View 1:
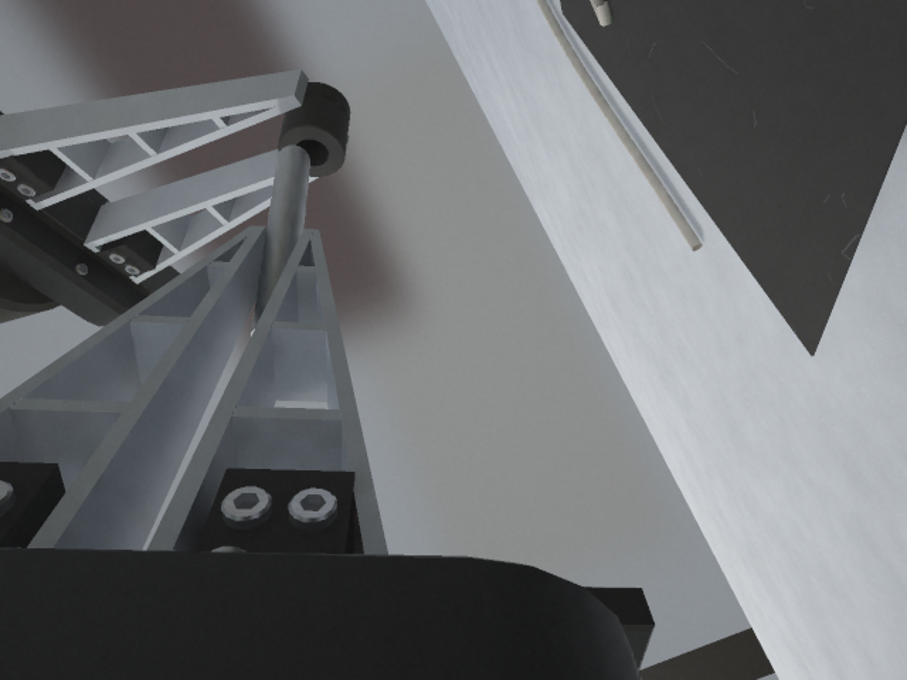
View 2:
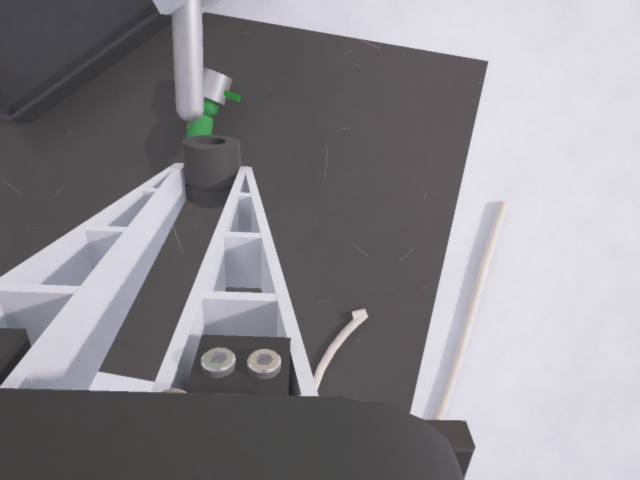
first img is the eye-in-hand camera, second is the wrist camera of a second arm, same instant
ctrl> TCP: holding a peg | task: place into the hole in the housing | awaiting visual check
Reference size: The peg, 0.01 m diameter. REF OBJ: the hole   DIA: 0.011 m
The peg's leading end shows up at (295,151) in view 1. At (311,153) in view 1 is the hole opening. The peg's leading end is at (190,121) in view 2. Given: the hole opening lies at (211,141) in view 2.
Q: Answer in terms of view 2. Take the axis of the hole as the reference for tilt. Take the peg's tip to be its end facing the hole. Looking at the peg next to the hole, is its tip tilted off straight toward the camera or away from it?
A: Its tip is tilted off toward the camera.
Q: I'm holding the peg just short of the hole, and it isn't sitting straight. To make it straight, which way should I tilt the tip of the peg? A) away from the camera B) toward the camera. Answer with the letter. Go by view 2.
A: A
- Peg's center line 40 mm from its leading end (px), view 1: (282,248)
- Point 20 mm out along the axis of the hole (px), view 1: (304,197)
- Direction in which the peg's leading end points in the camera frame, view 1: [-0.05, -0.83, 0.56]
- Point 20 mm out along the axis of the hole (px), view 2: (209,85)
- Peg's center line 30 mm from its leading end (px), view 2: (187,32)
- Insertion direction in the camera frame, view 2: [-0.06, 0.90, 0.43]
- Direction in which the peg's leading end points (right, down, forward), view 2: [-0.07, 0.92, 0.39]
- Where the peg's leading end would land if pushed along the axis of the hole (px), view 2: (191,140)
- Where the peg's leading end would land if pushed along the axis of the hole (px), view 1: (297,136)
